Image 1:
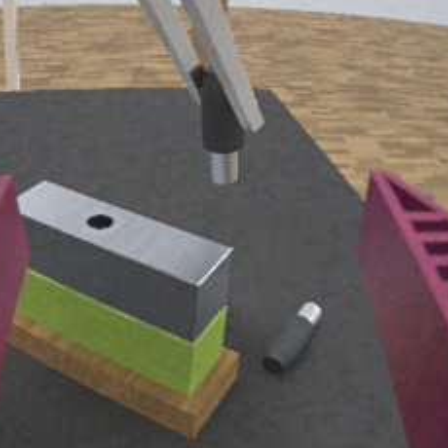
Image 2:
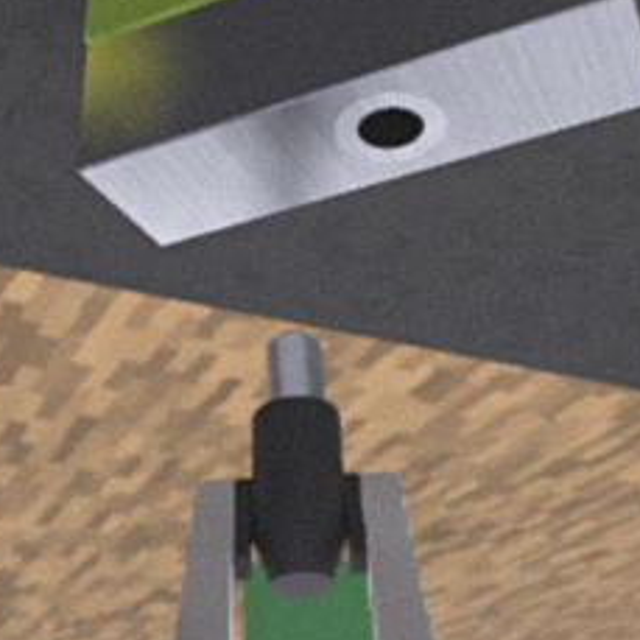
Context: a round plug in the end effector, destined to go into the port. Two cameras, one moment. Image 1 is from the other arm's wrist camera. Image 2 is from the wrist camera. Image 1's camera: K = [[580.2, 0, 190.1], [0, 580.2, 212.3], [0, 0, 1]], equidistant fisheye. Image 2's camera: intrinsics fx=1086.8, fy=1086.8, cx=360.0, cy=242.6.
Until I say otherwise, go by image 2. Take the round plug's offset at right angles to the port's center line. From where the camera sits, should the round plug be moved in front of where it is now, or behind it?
in front
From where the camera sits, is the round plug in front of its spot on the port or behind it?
behind
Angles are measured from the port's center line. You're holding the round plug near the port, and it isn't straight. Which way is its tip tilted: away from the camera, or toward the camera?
away
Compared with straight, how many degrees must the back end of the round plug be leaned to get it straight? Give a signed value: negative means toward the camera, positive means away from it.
+7°
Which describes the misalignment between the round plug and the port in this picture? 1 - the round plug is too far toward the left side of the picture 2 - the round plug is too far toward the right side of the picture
1
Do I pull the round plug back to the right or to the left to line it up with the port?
right
